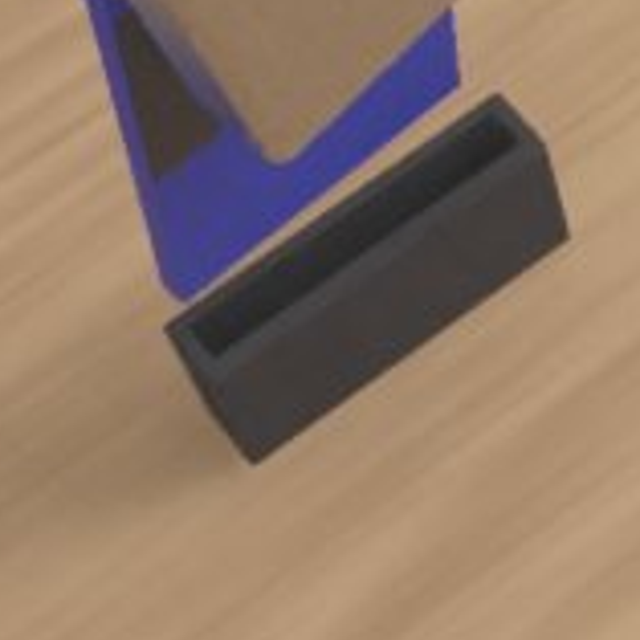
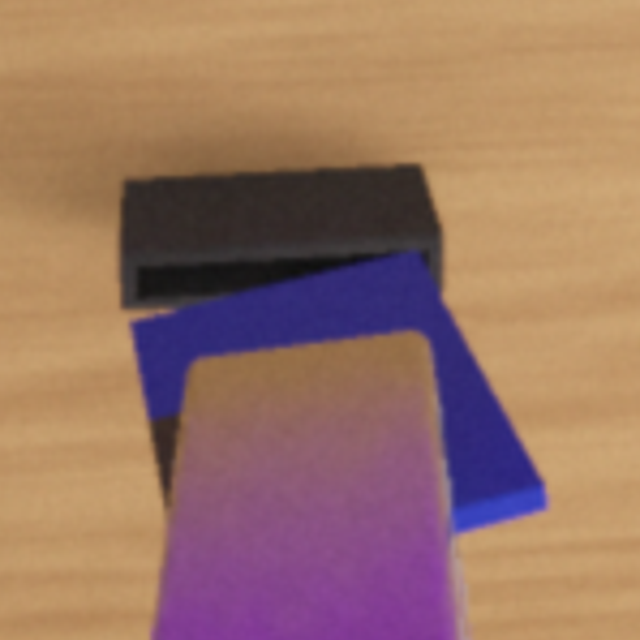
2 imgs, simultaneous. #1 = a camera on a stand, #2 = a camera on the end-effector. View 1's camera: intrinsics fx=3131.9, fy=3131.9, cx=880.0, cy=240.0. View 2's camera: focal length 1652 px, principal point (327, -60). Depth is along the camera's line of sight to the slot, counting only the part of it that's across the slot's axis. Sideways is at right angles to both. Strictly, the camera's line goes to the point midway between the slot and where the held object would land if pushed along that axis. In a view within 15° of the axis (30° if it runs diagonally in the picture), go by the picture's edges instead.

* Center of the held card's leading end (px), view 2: (276, 295)
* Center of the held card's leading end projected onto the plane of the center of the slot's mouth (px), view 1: (332, 225)
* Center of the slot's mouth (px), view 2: (283, 274)
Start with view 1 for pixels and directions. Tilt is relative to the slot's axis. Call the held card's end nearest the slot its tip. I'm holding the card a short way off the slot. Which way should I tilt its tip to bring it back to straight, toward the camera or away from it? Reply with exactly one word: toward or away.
away
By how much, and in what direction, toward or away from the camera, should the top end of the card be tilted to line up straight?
3° toward the camera
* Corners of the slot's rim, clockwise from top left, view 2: (134, 266), (430, 249), (430, 282), (136, 300)
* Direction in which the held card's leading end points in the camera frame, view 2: [-0.21, -0.30, 0.93]
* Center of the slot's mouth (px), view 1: (356, 233)
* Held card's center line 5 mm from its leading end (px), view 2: (287, 327)
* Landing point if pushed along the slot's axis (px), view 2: (272, 259)
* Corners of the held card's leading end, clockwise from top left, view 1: (162, 287), (439, 69), (461, 87), (184, 307)
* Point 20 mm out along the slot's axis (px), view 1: (296, 84)
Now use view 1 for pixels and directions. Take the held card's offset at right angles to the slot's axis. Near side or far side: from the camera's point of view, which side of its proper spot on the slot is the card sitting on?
Far side
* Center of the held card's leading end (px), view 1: (315, 185)
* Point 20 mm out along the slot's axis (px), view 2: (300, 413)
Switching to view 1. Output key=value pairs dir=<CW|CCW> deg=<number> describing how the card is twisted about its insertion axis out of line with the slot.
dir=CCW deg=8
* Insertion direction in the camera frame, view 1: [0.03, 0.45, 0.89]
